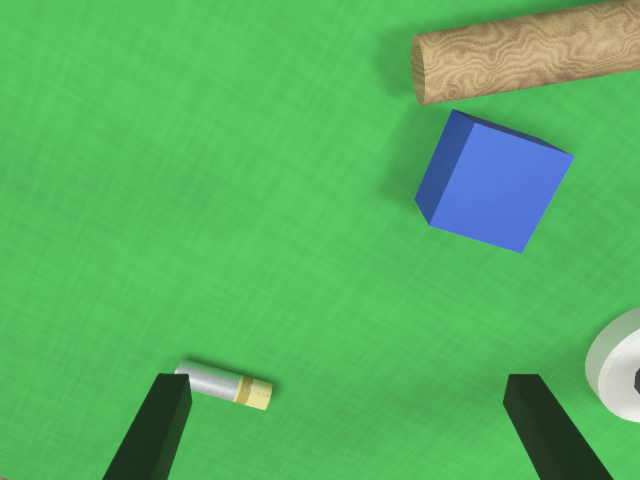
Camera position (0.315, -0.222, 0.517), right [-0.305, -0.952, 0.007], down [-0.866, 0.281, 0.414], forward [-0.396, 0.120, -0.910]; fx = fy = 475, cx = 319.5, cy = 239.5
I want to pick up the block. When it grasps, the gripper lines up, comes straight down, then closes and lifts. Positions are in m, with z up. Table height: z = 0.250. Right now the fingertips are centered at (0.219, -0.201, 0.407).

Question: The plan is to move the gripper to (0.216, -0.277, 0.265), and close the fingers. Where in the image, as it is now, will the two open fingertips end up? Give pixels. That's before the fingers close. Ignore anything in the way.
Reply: (383, 177) and (551, 178)

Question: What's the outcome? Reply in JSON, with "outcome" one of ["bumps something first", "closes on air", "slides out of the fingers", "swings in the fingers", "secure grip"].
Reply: {"outcome": "secure grip"}

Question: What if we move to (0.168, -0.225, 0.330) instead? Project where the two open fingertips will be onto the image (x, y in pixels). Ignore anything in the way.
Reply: (319, 342) and (513, 343)

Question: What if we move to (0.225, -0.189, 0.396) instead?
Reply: (159, 358) and (453, 359)

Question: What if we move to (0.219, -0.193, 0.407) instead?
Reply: (166, 395) and (479, 395)

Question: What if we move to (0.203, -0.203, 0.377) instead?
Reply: (234, 361) and (489, 362)

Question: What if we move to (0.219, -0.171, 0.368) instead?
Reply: (142, 336) and (388, 336)

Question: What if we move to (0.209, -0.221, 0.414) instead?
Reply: (266, 413) and (590, 413)

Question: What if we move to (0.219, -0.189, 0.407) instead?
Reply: (155, 398) and (467, 398)

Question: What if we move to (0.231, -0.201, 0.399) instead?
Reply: (180, 340) and (489, 341)
